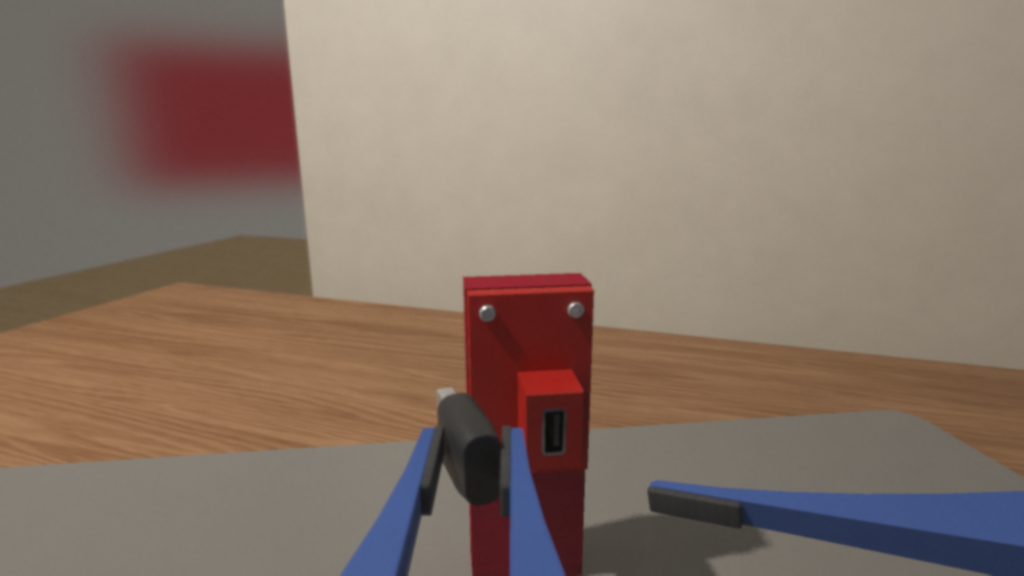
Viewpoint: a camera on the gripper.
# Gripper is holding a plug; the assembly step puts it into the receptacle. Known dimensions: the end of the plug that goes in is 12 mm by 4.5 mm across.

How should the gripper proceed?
Swing the plug's back end 14° left, pivoting on its tip. Shift the plug 27 mm right and 15 mm to the far side. Then guide it straight in.
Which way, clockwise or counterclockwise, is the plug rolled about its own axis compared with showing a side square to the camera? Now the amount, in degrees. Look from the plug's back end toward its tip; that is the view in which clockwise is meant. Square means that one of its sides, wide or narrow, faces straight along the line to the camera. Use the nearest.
clockwise, 27°
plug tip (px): (444,409)
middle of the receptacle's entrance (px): (554,432)
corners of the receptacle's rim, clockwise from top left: (544,411), (563,410), (563,452), (544,453)
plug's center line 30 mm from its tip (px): (478,463)
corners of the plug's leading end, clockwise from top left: (435,389), (452,386), (454,428), (437,431)
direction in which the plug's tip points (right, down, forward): [-0.33, -0.21, 0.92]
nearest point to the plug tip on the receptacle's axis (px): (554,433)
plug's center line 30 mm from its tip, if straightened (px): (446,472)
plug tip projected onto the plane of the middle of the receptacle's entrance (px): (444,407)
